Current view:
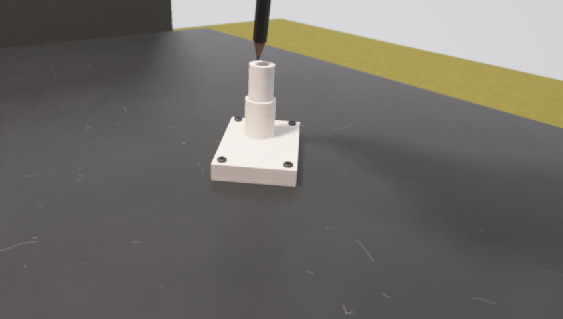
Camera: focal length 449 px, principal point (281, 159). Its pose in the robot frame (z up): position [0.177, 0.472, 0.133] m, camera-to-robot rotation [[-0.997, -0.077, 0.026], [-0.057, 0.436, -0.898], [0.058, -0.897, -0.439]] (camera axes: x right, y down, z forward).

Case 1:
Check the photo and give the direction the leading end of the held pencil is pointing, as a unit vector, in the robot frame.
[0.07, -0.19, -0.98]
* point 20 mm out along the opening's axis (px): (263, 32)
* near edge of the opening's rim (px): (262, 65)
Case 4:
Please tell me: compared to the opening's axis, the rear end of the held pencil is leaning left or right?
right
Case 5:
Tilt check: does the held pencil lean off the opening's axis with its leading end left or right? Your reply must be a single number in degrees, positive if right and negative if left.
-3
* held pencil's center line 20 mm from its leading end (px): (260, 31)
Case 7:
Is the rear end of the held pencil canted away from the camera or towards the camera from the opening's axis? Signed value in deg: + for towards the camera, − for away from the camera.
11
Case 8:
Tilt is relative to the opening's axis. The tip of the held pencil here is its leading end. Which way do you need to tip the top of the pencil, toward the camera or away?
away
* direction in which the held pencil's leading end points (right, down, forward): [-0.12, 0.79, 0.60]
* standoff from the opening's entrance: 1.1 mm
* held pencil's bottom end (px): (257, 60)
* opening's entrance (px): (262, 64)
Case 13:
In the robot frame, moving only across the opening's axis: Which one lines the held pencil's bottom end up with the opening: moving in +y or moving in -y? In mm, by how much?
Hard to tell from this view: somewhere between 1.0 mm +y and 12.0 mm +y. A closer look or another angle would help.
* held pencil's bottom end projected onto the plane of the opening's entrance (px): (257, 62)
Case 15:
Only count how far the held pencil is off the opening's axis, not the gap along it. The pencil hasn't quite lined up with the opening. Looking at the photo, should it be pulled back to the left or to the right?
It should be pulled back to the right.
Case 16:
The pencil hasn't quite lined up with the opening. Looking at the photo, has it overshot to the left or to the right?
It has overshot to the left.
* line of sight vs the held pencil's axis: 65°
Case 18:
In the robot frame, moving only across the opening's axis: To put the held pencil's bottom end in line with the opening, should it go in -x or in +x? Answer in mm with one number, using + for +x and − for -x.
-3.2
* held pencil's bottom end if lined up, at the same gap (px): (262, 62)
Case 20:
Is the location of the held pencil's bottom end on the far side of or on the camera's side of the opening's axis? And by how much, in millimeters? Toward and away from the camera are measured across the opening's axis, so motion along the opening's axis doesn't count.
Hard to tell from this view: probably between 3.0 mm to the camera's side and 9.0 mm to the far side. A closer look or another angle would help.
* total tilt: 12°
